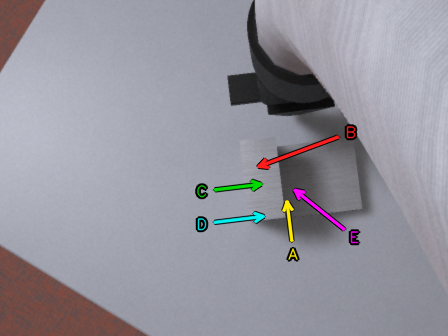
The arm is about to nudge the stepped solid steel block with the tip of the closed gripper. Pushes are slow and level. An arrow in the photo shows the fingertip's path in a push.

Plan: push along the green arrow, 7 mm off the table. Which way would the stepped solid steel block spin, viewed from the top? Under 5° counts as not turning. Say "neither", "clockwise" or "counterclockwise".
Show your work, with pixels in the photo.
The push goes from [215, 189] to [260, 184].
In the photo, it goes mostly right.
The center of mass is at [283, 181].
The push's line passes through the center of mass.
Pushing right, through the center of mass, slides it with almost no turn.
Answer: neither
